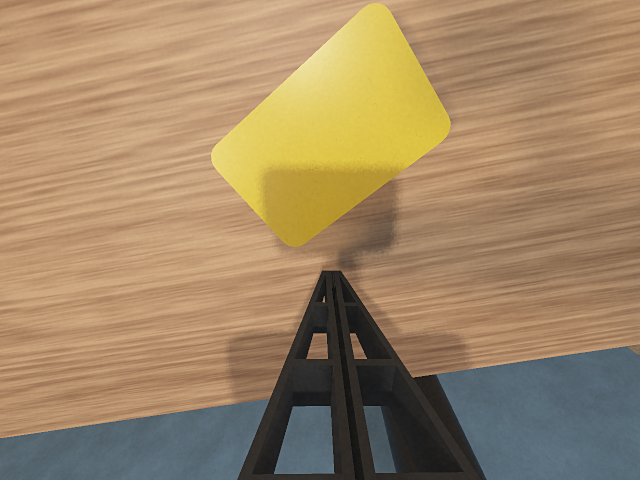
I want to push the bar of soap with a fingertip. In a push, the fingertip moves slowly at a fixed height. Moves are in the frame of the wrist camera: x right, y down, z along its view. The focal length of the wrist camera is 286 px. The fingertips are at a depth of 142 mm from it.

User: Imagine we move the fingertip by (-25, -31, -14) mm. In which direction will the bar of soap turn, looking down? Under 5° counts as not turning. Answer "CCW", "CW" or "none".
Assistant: CW

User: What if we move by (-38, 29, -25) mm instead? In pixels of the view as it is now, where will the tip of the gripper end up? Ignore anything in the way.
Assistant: (240, 359)

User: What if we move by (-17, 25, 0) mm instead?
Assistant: (296, 329)

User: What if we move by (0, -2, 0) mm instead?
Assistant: (331, 276)
